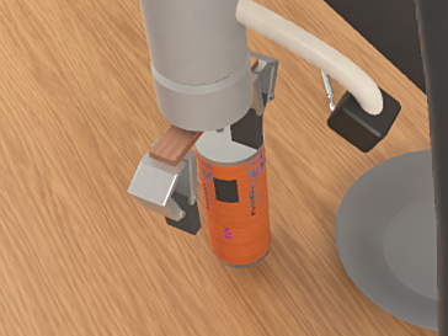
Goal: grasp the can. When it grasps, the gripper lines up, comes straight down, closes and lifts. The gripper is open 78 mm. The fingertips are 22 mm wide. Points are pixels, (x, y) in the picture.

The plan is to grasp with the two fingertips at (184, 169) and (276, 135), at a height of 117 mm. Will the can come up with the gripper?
Yes
